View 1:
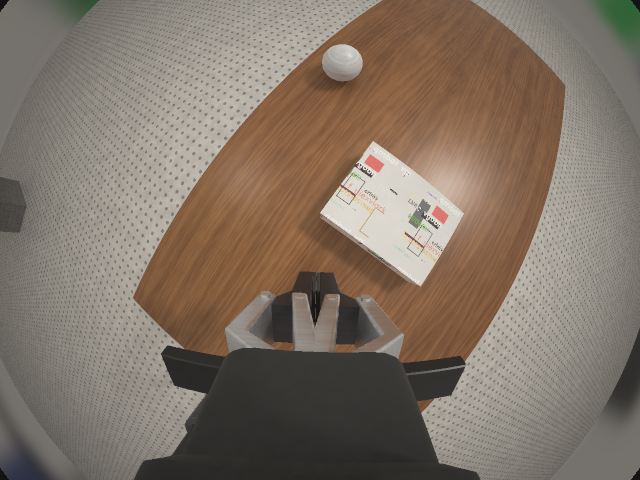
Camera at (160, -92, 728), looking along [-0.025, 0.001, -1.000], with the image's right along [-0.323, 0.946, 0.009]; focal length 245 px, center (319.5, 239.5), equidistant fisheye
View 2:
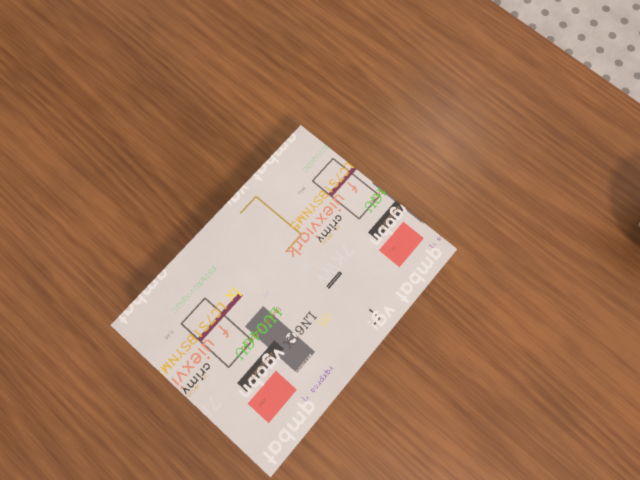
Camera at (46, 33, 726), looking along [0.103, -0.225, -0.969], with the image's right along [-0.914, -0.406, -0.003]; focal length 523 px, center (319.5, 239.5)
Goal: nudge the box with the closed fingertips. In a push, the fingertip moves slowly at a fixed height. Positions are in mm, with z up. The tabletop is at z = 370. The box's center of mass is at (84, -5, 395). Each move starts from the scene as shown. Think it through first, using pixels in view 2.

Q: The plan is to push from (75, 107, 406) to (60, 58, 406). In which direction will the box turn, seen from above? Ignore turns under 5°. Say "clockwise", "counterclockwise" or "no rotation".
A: Center of mass: (289, 292)
Path: (221, 476) to (281, 404)
Looking along the push, its line passes 42 mm right of the center of mass.
Pushing on the right turns it counterclockwise.
Answer: counterclockwise

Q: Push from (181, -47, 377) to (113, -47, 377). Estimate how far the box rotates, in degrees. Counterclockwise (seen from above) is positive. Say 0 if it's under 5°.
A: Center of mass: (289, 292)
Path: (192, 186) to (279, 224)
Looking along the push, its line passes 42 mm left of the center of mass.
Pushing on the left turns it clockwise.
Answer: -12

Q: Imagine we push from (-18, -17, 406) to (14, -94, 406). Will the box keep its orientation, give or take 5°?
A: Center of mass: (289, 292)
Path: (451, 339) to (447, 207)
Looking along the push, its line passes 99 mm right of the center of mass.
Pushing on the right turns it counterclockwise.
Answer: No.

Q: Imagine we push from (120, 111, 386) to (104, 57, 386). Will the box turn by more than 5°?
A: Center of mass: (289, 292)
Path: (158, 443) to (221, 371)
The line of the push goes through the center of mass.
That leaves almost no lever to turn it.
Answer: No
